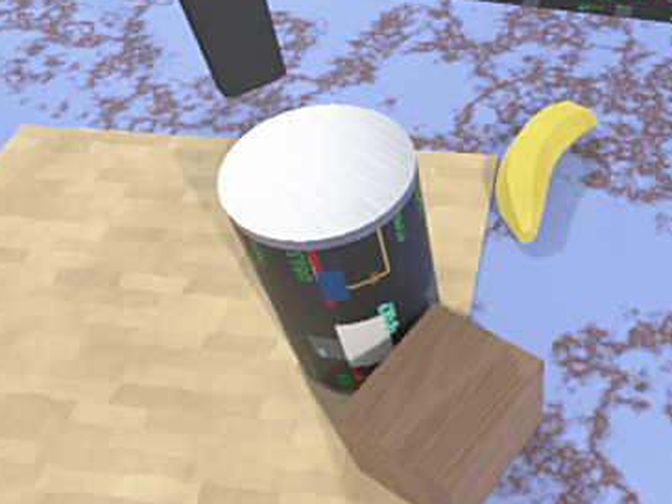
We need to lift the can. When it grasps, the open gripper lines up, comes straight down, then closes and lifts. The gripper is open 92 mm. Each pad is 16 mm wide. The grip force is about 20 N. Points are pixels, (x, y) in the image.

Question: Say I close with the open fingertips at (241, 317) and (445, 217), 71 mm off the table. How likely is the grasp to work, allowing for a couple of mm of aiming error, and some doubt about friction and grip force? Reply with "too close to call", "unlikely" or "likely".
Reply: likely
